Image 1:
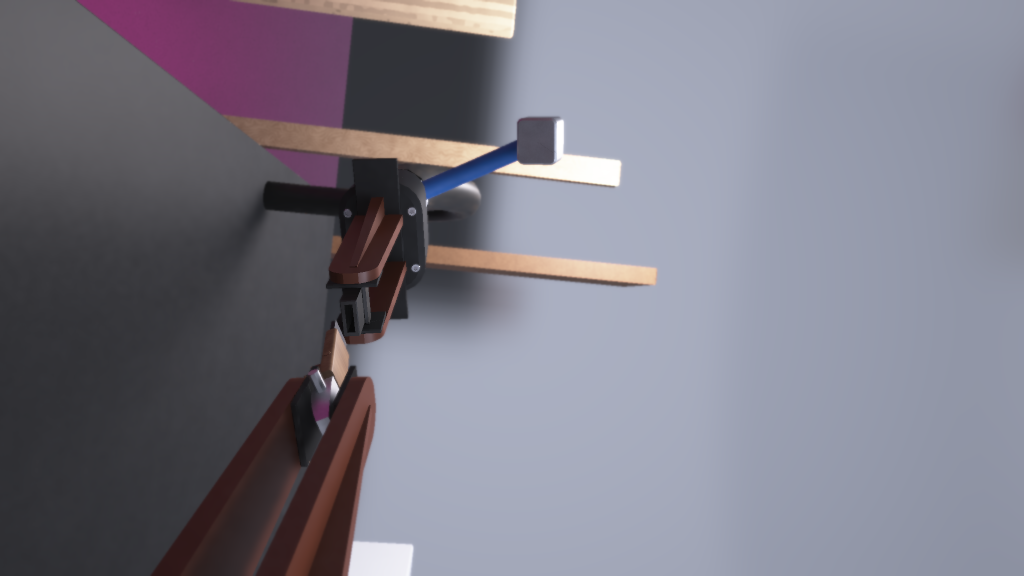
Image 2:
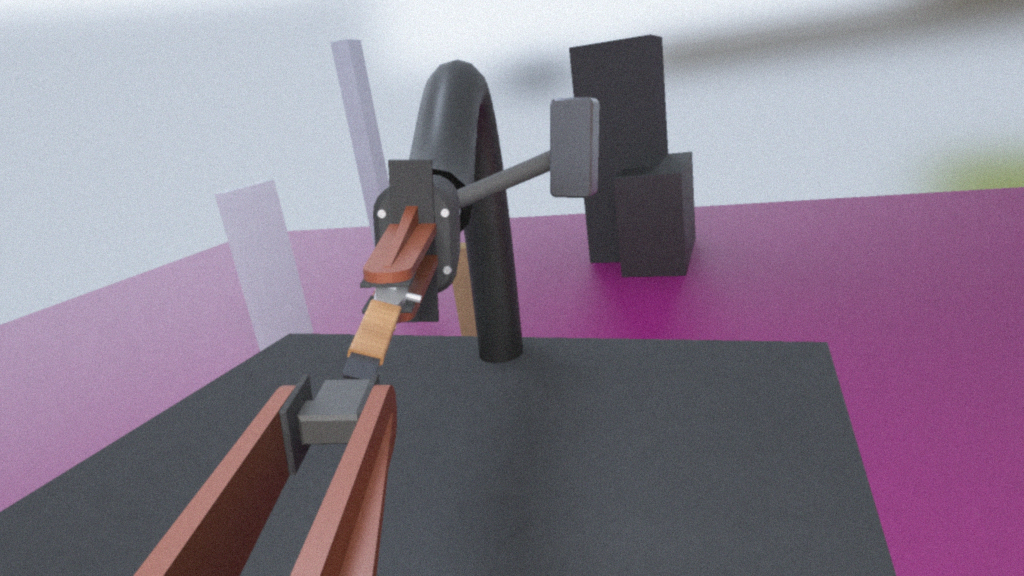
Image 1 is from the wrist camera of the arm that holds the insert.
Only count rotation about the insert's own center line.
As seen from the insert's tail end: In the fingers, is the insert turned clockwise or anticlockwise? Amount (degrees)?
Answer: anticlockwise, 17°
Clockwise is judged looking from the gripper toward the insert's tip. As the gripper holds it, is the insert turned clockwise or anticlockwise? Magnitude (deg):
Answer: anticlockwise, 17°
